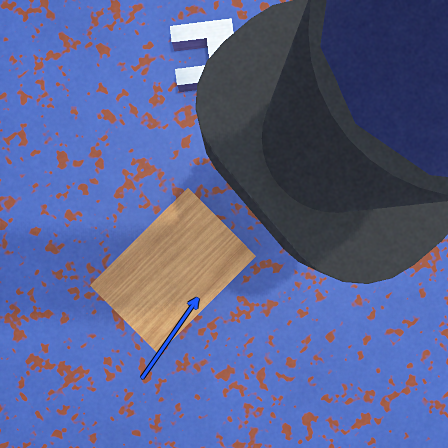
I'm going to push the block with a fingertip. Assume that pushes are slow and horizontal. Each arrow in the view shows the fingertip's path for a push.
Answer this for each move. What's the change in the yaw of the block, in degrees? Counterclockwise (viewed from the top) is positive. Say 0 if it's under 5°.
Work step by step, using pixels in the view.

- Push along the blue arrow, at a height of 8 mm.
Center of mass: (176, 267)
Path: (142, 377) to (197, 299)
Looking along the push, its line passes 24 mm right of the center of mass.
Pushing on the right turns it counterclockwise.
Answer: 22
